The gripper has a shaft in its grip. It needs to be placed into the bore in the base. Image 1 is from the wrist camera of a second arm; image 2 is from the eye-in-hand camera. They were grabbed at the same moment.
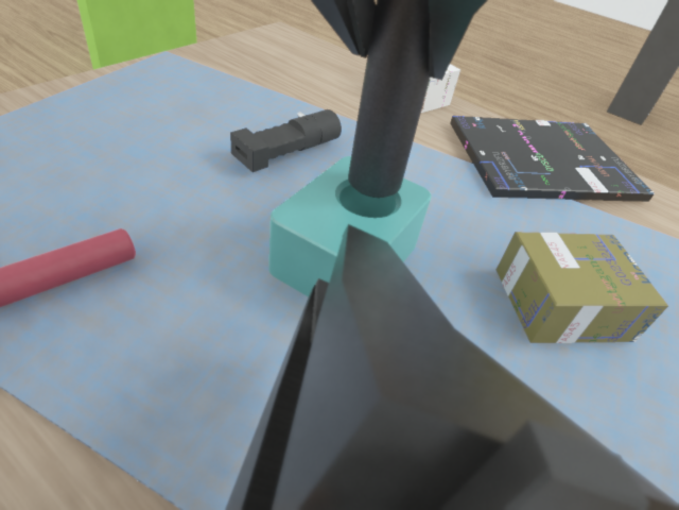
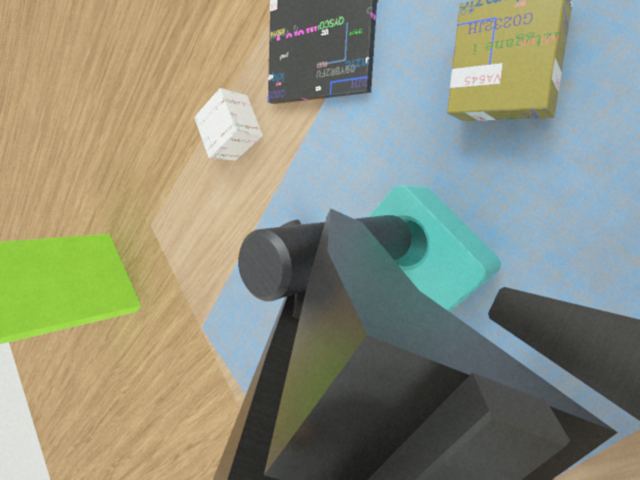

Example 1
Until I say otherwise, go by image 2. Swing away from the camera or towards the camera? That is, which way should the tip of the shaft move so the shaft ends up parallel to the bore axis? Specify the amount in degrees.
1° towards

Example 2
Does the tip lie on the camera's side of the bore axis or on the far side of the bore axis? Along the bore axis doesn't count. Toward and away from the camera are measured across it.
far side

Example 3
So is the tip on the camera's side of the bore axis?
no

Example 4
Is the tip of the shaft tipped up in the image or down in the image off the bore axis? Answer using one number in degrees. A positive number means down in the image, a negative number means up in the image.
-1

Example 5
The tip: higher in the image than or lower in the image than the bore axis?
higher

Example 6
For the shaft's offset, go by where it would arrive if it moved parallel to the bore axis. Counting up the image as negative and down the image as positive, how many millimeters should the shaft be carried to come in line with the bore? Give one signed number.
+4 mm

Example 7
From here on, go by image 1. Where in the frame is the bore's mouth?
(368, 196)

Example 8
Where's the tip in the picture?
(374, 183)

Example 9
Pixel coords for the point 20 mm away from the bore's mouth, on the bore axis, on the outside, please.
(376, 156)

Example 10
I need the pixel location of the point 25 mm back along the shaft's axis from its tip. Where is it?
(384, 133)

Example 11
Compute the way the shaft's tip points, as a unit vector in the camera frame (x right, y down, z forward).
[-0.12, 0.70, 0.71]

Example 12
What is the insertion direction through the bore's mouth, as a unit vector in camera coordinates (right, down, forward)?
[-0.13, 0.72, 0.69]

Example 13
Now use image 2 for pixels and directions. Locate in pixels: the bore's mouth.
(402, 243)

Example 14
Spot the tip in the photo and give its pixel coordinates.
(391, 237)

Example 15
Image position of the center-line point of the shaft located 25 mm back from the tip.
(368, 242)

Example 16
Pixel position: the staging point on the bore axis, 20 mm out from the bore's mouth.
(384, 247)

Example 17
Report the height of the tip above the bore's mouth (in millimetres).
3

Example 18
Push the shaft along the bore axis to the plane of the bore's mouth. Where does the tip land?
(394, 236)

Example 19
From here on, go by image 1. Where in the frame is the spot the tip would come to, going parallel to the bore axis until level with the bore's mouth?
(372, 189)

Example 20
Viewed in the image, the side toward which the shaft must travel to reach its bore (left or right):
Left

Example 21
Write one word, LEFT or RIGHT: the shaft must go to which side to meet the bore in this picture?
LEFT
